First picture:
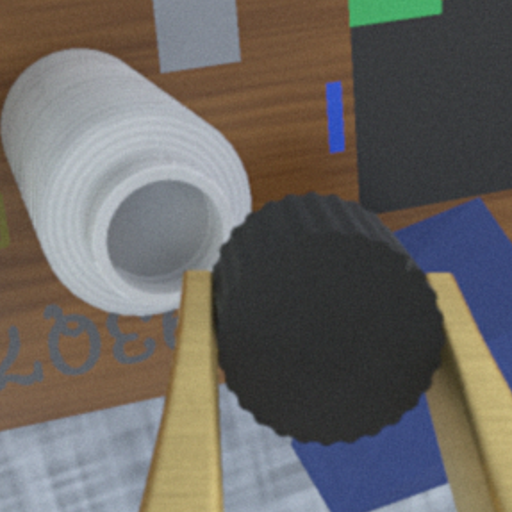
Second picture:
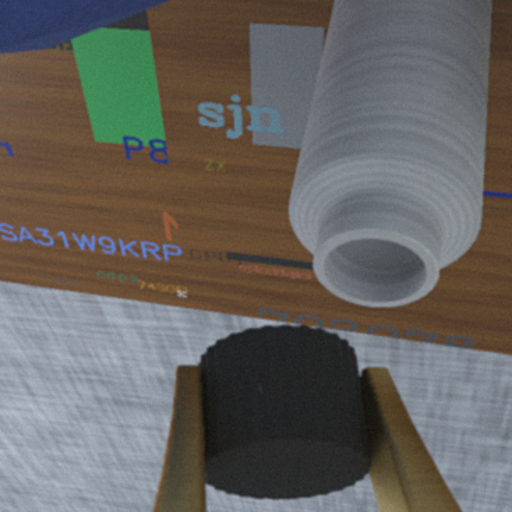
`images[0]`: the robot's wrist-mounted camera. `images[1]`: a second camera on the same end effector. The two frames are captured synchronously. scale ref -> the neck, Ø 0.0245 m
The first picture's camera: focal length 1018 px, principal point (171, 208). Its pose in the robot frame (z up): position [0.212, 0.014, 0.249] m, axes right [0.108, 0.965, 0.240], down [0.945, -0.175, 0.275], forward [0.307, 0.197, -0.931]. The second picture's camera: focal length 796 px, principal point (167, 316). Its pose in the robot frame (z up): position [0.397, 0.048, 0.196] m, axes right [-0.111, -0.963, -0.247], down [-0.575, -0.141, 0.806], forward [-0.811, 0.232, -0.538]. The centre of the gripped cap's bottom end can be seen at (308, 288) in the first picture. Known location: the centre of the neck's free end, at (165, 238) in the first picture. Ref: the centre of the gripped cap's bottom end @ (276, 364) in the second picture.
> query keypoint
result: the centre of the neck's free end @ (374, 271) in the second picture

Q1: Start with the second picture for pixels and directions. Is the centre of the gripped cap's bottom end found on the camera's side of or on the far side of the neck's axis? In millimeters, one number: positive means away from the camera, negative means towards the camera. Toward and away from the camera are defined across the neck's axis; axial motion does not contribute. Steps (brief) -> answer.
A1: The second picture: leading end at (276, 364), neck at (374, 271)
The first picture: leading end at (308, 288), neck at (165, 238)
Let g be the gap along the axis, d the offset away from the second picture's camera, and s the offset to the right in the second picture
s ≈ -15.1 mm
In the second picture it looks 19.0 mm out along the axis: 0.78 g + 0.62 d + 0.04 s = 19.0
In the first picture it looks 18.7 mm out along the axis: 0.38 g - 0.79 d - 0.49 s = 18.7
Solving: g = 26.4 mm, d = -1.6 mm
=> -1.6
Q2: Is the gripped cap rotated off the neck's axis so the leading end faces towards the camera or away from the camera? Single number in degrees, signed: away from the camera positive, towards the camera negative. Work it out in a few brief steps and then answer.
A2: If it were straight, the gripped cap would be seen about 59° from end-on
It's seen about 62° from end-on
Its back end leans 62 - 59 = 3° away from the camera, so its leading end points towards the camera
=> -3
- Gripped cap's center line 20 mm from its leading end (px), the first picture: (329, 338)
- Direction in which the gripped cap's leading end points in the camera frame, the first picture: [0.00, -0.25, 0.97]
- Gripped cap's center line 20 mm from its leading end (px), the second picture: (284, 467)
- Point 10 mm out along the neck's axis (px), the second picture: (368, 312)
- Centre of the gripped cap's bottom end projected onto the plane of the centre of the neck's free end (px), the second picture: (299, 255)
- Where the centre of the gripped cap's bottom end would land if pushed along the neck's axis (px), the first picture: (252, 234)
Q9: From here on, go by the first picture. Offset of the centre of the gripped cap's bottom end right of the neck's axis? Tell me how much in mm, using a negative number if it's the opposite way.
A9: 15.2
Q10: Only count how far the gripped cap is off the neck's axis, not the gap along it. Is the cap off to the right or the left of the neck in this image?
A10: The right
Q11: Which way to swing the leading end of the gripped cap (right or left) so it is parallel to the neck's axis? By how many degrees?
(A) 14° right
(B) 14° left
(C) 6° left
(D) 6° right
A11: B
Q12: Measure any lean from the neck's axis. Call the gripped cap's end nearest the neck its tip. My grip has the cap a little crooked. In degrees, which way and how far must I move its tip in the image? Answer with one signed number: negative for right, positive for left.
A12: 14°
